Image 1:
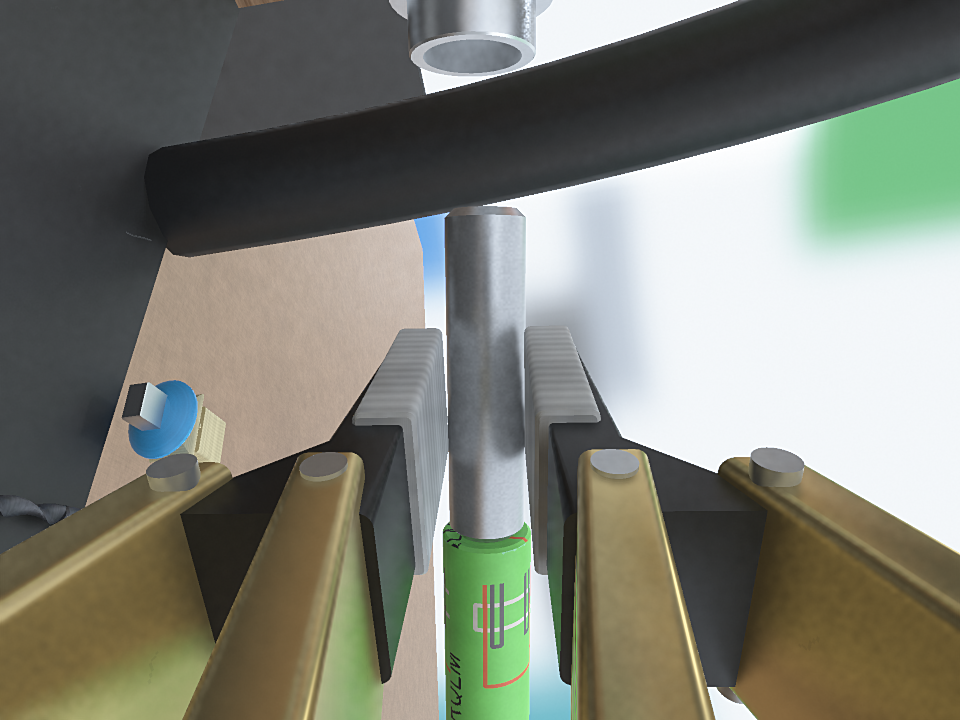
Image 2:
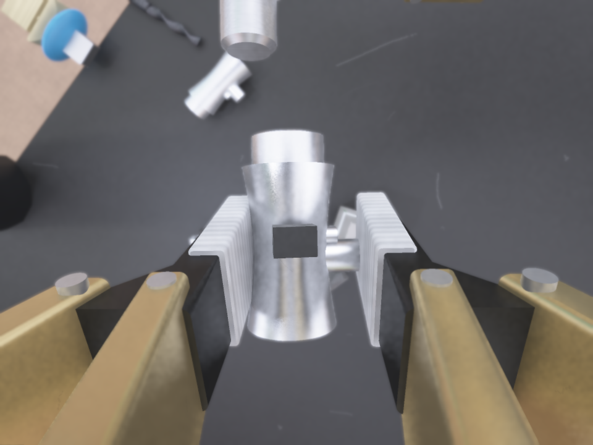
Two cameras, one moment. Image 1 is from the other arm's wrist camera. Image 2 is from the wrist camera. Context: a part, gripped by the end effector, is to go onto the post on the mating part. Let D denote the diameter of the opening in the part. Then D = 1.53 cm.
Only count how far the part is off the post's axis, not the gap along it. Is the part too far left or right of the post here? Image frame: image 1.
left
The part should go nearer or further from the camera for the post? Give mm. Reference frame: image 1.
Further, 9.8 mm.
